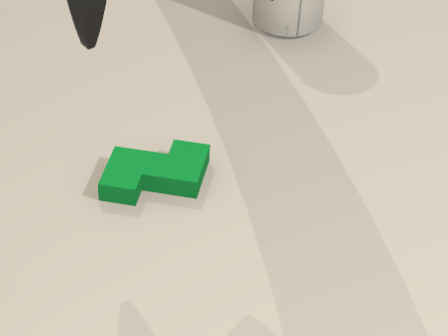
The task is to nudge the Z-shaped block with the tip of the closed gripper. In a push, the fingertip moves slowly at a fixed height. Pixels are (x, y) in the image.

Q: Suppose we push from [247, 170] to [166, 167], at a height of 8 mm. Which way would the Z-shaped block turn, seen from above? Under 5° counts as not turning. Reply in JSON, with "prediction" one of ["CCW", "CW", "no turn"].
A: {"prediction": "CCW"}
